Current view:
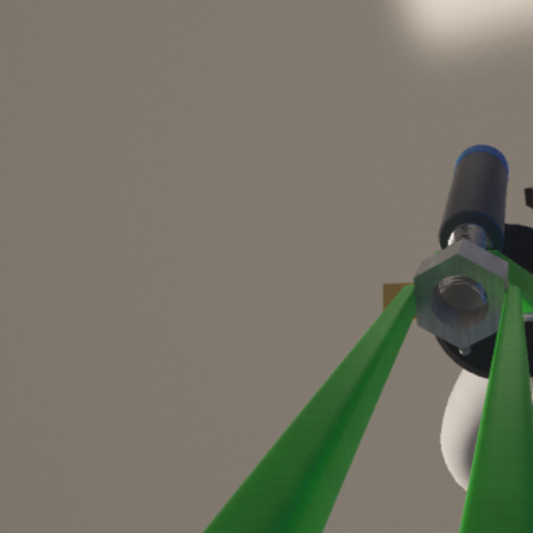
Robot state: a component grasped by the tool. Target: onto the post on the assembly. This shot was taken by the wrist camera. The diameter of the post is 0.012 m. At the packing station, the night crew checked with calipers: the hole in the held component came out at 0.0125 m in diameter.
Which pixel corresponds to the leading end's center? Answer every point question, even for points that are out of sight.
[465, 284]
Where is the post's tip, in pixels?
[460, 305]
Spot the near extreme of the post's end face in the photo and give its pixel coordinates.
[463, 284]
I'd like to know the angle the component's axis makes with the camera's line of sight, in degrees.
24°
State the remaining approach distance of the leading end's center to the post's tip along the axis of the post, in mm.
1.6 mm
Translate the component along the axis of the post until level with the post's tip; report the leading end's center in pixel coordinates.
[466, 281]
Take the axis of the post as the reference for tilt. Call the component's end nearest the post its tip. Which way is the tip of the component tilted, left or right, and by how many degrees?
Right, 4 degrees
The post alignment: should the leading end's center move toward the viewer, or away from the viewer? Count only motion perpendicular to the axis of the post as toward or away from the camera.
away
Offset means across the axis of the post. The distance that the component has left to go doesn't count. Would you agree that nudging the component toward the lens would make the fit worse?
Yes
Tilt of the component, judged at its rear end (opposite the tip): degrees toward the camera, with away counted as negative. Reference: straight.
7°
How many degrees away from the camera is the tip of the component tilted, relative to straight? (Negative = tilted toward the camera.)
7°
